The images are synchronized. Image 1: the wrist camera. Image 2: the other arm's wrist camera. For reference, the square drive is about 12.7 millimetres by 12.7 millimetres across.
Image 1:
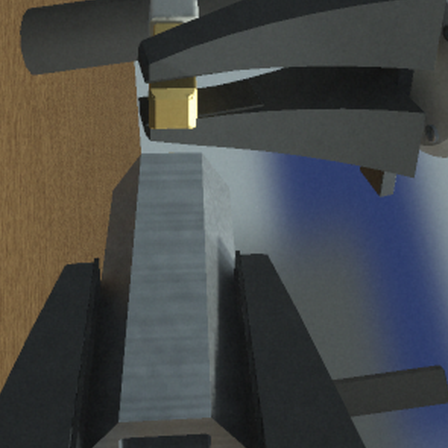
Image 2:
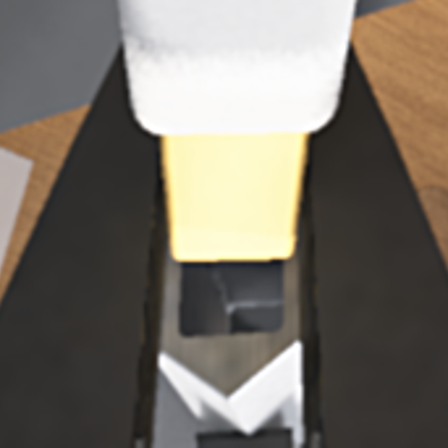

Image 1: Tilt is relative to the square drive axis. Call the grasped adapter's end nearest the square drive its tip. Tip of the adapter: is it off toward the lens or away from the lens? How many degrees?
Toward the lens, 7.6°
